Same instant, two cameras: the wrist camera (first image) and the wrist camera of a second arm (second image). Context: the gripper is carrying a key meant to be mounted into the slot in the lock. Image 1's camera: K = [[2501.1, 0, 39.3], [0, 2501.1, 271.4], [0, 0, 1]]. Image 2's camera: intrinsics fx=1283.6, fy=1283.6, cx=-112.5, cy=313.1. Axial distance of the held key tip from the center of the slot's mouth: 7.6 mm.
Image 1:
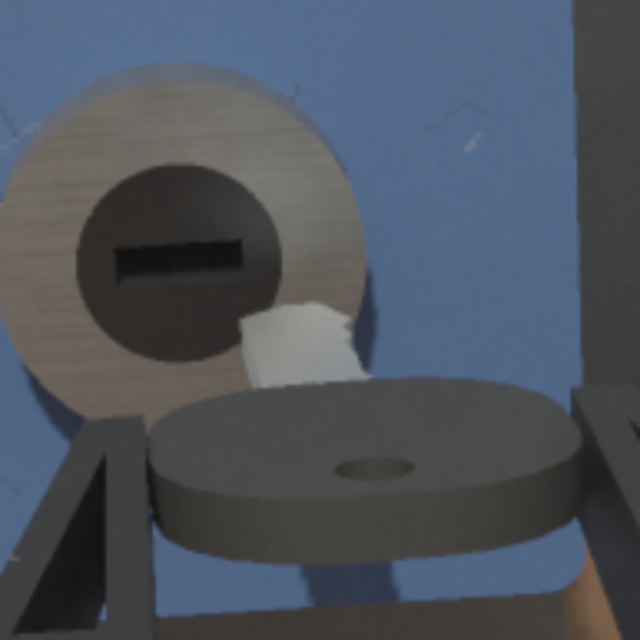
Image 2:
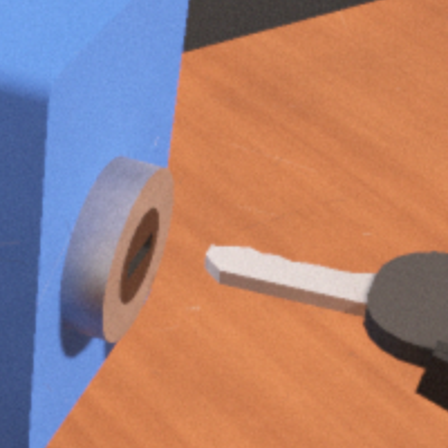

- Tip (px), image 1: (300, 322)
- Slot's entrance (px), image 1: (178, 264)
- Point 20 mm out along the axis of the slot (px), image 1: (186, 349)
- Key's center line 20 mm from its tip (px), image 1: (332, 398)
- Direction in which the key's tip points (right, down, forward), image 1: [0.01, -0.20, 0.98]
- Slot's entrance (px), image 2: (139, 256)
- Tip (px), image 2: (207, 256)
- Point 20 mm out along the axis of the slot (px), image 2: (279, 298)
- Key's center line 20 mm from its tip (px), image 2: (350, 288)
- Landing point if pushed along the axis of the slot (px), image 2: (157, 242)
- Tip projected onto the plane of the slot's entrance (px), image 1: (293, 290)
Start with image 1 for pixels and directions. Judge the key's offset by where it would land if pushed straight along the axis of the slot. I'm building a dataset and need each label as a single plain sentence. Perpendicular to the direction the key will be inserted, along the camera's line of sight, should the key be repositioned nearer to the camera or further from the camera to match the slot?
It should be repositioned nearer to the camera.
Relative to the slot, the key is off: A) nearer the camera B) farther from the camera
B
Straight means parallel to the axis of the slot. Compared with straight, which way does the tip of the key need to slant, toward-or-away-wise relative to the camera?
Toward the camera
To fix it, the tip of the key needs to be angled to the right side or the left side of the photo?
It needs to be angled to the right side.
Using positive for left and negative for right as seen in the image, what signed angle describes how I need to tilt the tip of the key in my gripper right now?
-2°
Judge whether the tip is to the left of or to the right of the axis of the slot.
Right
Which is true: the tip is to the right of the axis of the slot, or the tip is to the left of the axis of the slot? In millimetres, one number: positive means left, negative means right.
-7
